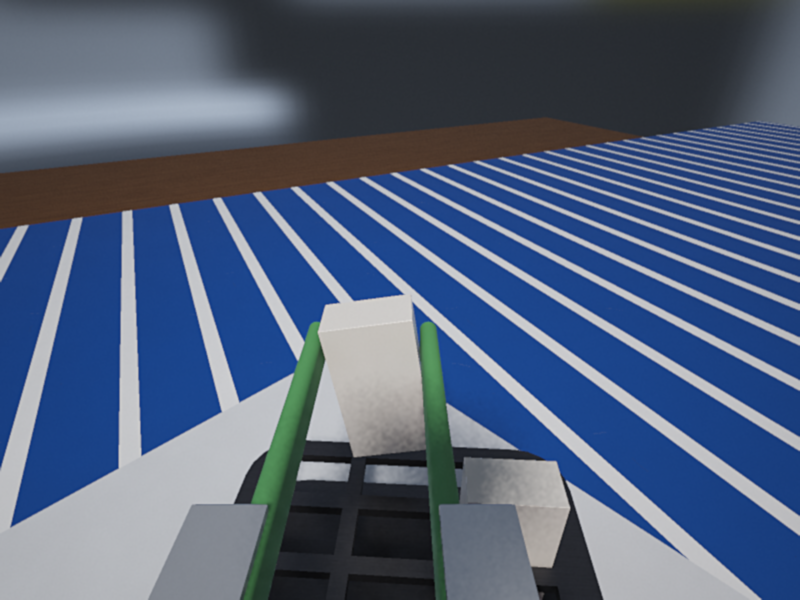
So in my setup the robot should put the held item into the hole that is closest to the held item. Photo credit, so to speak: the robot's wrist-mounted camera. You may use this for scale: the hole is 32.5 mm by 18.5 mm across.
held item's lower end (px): (393, 436)
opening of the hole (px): (401, 477)
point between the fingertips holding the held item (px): (373, 338)
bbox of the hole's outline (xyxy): [360, 457, 440, 498]
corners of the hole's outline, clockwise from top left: (365, 457), (440, 461), (440, 498), (360, 494)
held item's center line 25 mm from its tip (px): (383, 390)
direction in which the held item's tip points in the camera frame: [0.15, 0.86, 0.49]
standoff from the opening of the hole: 16.5 mm
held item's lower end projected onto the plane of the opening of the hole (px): (393, 462)
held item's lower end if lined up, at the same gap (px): (401, 450)
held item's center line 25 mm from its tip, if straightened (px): (392, 390)
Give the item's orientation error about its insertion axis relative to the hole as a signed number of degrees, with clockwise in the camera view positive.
-3°
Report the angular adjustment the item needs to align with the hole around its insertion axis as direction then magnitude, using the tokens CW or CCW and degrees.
CW 3
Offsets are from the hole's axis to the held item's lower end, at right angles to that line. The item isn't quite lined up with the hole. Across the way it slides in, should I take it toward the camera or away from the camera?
toward
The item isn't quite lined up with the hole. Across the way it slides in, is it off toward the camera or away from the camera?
away
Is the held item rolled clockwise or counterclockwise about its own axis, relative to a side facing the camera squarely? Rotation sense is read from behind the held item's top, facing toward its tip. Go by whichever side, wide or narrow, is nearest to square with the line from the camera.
clockwise
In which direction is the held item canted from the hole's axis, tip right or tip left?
right
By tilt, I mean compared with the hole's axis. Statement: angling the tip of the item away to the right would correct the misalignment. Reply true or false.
false
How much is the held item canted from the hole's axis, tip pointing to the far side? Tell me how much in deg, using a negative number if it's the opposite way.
-1
